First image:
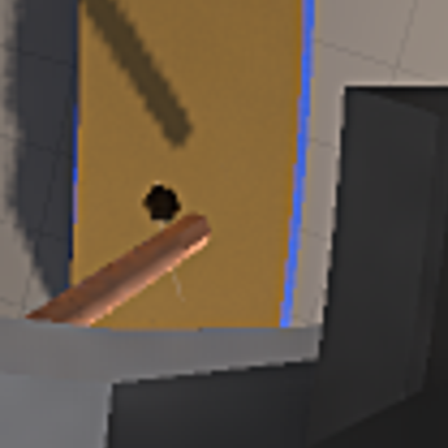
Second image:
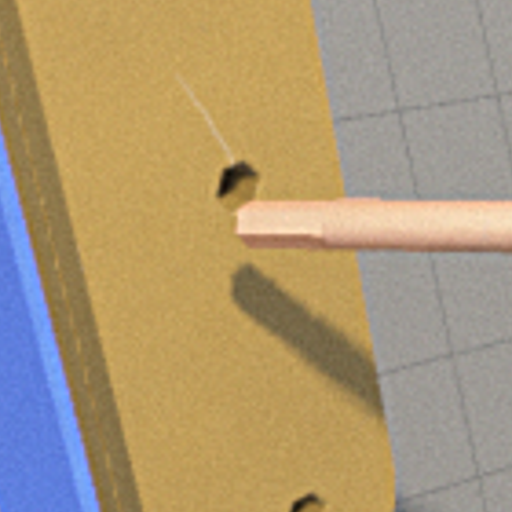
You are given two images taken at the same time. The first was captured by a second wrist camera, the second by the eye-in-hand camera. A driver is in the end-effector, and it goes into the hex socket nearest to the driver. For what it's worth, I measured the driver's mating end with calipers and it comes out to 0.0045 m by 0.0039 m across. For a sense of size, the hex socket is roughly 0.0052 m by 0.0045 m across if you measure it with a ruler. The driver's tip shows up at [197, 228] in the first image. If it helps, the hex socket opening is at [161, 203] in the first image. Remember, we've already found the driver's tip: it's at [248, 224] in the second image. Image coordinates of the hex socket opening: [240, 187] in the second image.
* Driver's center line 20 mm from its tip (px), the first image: [134, 270]
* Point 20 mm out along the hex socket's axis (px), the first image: [149, 238]
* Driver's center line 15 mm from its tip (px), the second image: [382, 225]
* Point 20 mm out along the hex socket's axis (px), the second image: [365, 230]
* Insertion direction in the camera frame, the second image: [-0.67, -0.22, 0.70]
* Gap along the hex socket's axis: 9.6 mm
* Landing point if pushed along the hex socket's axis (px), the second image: [191, 203]
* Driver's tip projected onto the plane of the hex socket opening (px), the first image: [201, 212]
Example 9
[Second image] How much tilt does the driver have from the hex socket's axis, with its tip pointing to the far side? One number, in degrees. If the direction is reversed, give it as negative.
-13
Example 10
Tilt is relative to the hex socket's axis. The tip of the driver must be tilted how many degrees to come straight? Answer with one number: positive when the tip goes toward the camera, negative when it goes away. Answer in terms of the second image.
-13°
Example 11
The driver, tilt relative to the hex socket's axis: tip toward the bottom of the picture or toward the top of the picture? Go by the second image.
Down
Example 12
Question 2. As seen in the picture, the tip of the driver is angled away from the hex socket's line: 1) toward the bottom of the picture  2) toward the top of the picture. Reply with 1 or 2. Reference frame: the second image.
1
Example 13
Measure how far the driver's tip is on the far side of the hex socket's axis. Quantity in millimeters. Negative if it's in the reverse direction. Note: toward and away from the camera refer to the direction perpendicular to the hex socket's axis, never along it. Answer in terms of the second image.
-4.7
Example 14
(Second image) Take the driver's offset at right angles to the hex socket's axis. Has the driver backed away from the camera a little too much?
No
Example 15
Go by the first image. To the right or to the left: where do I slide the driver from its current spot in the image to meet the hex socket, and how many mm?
To the left, 5.6 mm
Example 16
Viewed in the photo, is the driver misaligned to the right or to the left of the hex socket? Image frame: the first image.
Right
